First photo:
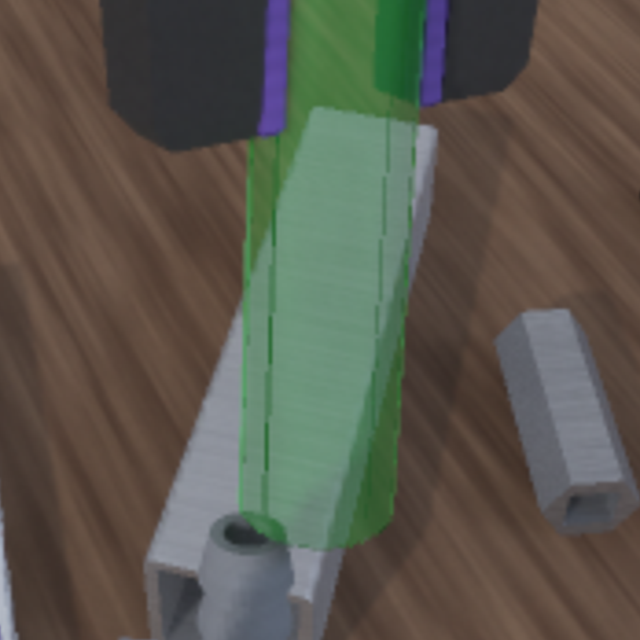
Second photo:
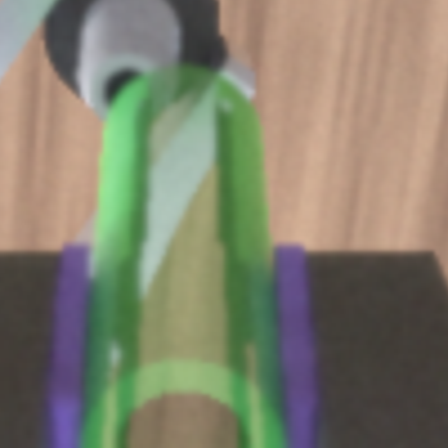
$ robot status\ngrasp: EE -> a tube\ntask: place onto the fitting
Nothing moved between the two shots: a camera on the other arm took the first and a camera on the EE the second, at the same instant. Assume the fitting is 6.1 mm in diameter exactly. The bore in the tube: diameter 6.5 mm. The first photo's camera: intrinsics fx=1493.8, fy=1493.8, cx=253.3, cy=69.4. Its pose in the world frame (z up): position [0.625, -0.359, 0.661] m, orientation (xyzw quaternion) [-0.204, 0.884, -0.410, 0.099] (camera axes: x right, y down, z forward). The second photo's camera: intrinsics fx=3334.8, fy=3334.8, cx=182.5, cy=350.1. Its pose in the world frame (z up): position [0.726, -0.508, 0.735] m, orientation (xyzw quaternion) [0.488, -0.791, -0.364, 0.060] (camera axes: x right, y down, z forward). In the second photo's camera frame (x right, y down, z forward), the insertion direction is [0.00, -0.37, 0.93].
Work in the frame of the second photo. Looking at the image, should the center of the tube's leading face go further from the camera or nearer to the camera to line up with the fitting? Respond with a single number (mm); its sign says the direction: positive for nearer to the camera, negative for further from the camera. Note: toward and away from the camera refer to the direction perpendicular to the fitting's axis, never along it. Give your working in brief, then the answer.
The second photo: leading end at (183, 140), fitting at (127, 92)
The first photo: leading end at (315, 507), fitting at (247, 532)
Let g be the gap along the axis, d the offset away from the second photo's camera, and s the offset to the right in the second photo
s ≈ 3.4 mm
In the second photo it looks 2.7 mm out along the axis: 0.29 g + 0.96 d - 0.03 s = 2.7
In the first photo it looks 1.6 mm out along the axis: 0.84 g - 0.45 d + 0.3 s = 1.6
Solving: g = 1.9 mm, d = 2.3 mm
=> 2.3
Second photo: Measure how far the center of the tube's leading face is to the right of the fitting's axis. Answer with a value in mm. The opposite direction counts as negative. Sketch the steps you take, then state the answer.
Leading end at (183, 140), fitting at (127, 92)
Gap along the axis ≈ 2.0 mm
Pushed straight on, it lands at (183, 130)
Its miss has a component of 56.2 px to the right
Scale that way ≈ 16.53 px/mm
Offset = 56.2 / 16.53 = 3.4 mm
=> 3.4
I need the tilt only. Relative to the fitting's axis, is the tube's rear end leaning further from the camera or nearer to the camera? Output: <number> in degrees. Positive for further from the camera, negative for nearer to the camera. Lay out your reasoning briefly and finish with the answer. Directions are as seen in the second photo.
Leading end at (183, 140)
30 mm back along its center line: (183, 319)
If it were straight, that would be at (183, 319)
The difference has a component of 0.0 px further from the camera
At about 18.06 px/mm, that's 0.0 / 18.06 = 0.0 mm
Its rear end leans asin(0.0 / 30) = 0° that way
=> 0
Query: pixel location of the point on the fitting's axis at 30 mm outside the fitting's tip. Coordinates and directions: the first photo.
(262, 67)
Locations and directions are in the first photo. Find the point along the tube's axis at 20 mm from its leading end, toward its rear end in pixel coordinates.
(329, 202)
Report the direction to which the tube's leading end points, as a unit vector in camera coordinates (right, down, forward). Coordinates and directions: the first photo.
[-0.03, 0.96, 0.27]
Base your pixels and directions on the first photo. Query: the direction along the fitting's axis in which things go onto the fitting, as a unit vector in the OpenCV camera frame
[-0.03, 0.96, 0.27]
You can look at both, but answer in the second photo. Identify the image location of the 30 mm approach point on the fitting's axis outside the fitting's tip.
(118, 261)
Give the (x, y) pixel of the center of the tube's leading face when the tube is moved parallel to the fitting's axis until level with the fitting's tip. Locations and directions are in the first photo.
(314, 535)
